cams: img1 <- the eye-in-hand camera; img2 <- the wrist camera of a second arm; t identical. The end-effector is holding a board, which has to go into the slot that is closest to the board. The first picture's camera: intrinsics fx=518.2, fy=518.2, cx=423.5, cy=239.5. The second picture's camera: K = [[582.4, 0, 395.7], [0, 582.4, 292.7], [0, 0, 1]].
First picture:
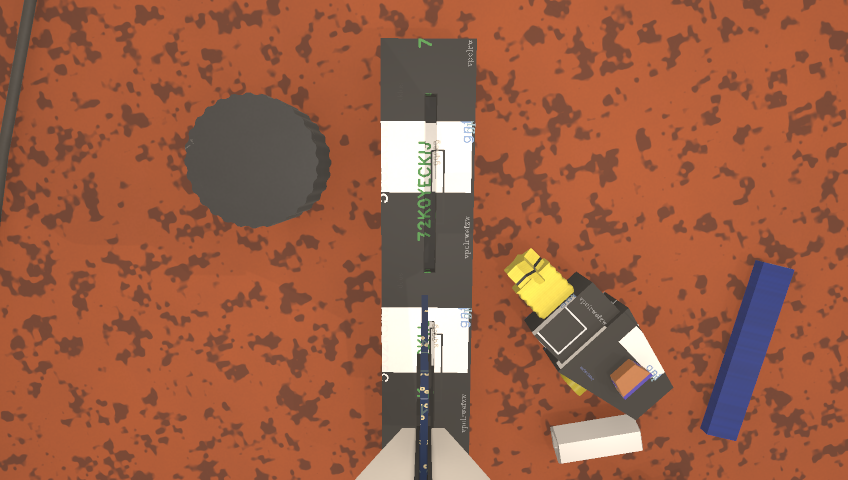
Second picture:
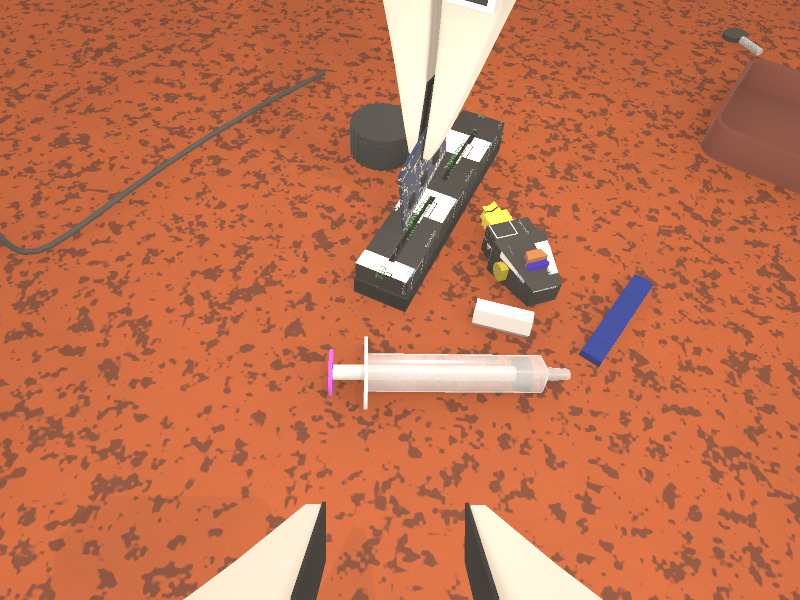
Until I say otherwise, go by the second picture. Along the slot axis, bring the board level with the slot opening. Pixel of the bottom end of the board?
[421, 208]
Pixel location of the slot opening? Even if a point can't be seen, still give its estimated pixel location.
[413, 227]
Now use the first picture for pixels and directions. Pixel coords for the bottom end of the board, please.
[423, 374]
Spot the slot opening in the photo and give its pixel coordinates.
[428, 402]
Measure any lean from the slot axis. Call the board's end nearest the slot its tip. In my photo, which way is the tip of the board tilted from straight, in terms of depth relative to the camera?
Toward the camera
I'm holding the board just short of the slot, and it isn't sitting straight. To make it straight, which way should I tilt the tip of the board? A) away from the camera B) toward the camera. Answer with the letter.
A
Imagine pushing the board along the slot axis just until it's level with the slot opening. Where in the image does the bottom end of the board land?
[424, 357]
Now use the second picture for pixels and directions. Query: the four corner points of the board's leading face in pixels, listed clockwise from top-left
[442, 152], [445, 153], [405, 227], [402, 226]
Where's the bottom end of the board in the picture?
[424, 188]
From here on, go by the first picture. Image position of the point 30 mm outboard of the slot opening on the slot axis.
[429, 455]
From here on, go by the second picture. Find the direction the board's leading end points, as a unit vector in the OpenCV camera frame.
[0.05, 0.43, 0.90]
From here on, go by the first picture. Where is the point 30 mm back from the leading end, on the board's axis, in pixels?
[423, 455]
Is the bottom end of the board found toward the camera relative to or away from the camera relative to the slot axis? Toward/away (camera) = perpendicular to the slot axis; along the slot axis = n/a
Toward
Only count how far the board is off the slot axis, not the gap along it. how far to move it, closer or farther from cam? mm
farther, 15 mm
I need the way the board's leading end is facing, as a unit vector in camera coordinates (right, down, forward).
[0.00, -0.37, 0.93]
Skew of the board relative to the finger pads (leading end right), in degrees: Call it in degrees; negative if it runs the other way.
0.0
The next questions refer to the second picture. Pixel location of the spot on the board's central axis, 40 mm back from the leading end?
[424, 134]
